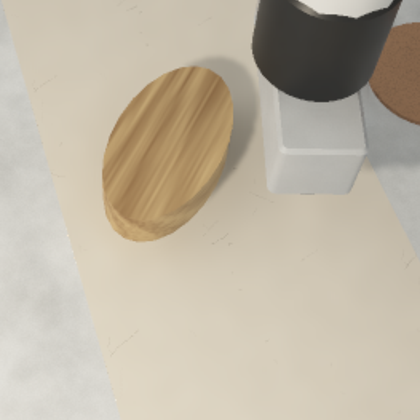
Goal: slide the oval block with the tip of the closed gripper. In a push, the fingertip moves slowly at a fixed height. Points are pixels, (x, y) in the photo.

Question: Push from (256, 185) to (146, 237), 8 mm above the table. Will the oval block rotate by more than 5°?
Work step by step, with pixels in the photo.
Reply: In the photo, it goes mostly left.
The center of mass is at (168, 151). Projected to the push's height, it's at (167, 158).
The push's line passes below the center of mass.
Pushing left, below the center of mass, turns it clockwise.
Answer: Yes.
